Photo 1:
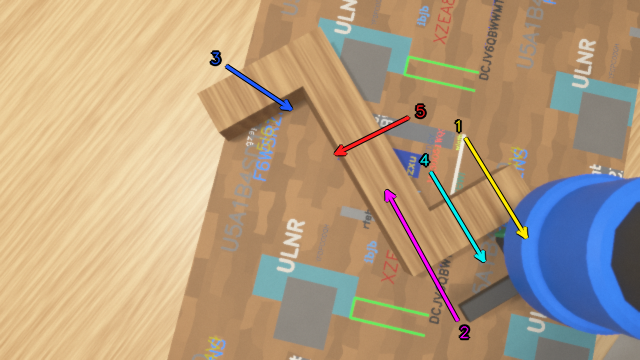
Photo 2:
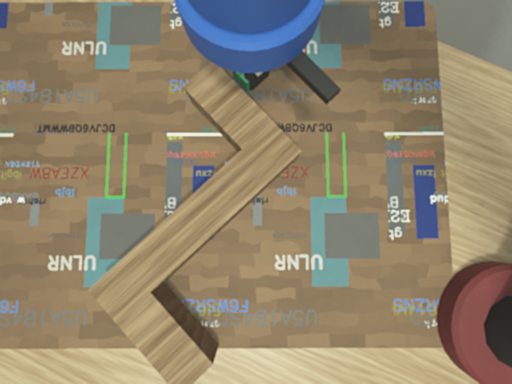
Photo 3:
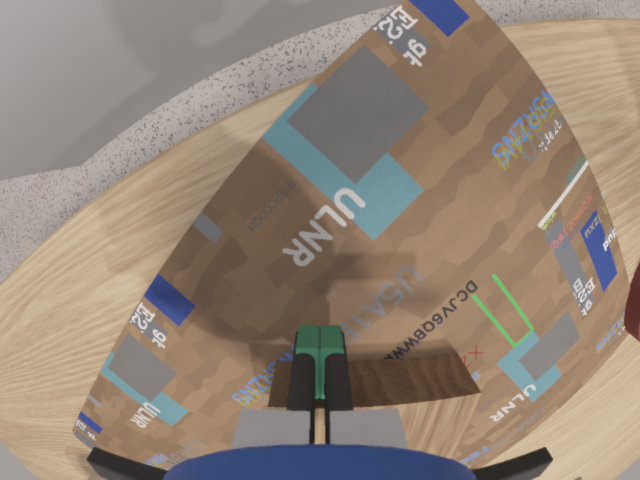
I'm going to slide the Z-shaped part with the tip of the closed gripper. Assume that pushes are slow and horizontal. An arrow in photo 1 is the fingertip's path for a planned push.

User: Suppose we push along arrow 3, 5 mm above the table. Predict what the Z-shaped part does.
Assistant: It slides along with almost no turn.
